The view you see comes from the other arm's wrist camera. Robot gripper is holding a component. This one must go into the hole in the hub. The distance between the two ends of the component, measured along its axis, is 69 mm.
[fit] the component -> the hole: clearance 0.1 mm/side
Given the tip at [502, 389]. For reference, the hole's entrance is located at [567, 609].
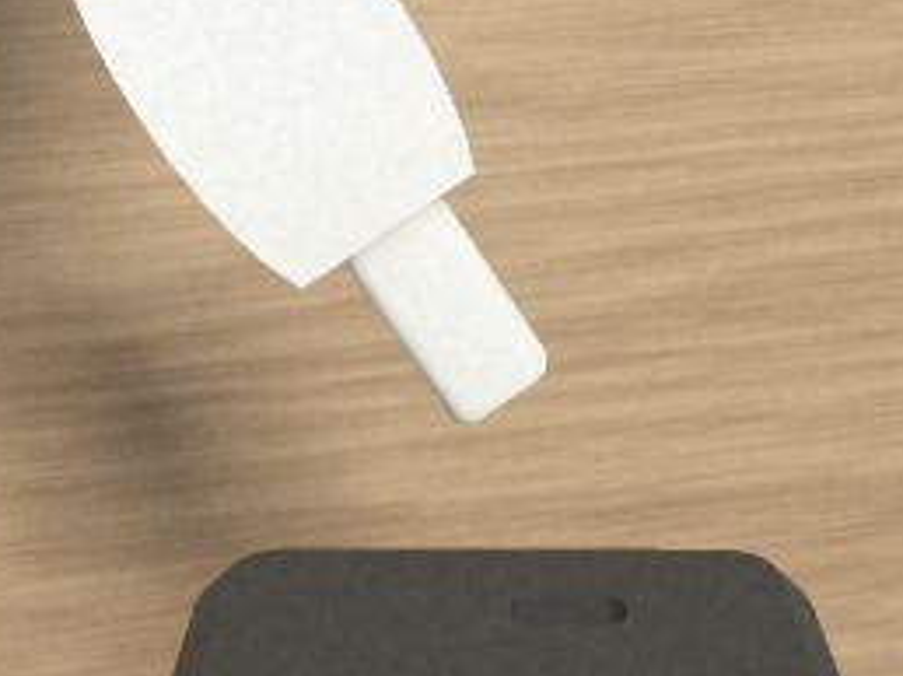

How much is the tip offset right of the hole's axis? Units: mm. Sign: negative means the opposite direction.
-3.8

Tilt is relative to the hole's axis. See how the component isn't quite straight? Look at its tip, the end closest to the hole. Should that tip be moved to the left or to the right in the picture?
Left

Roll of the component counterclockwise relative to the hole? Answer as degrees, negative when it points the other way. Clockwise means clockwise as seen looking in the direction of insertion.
9

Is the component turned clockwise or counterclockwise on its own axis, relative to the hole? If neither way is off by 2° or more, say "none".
counterclockwise

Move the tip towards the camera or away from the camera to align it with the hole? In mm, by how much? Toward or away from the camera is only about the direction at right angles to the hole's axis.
away, 0.4 mm

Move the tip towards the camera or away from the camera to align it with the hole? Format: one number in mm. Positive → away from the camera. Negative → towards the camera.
0.4

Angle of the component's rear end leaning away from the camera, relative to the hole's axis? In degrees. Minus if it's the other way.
-9

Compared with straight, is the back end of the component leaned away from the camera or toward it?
Toward the camera

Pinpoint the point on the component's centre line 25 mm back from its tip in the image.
[259, 35]

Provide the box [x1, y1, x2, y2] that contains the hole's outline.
[510, 594, 626, 624]

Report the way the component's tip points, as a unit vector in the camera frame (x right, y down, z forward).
[0.53, 0.82, 0.22]

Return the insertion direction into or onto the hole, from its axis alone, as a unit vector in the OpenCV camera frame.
[0.00, 0.99, 0.14]

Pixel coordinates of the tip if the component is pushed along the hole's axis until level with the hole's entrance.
[502, 611]

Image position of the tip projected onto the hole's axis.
[569, 387]
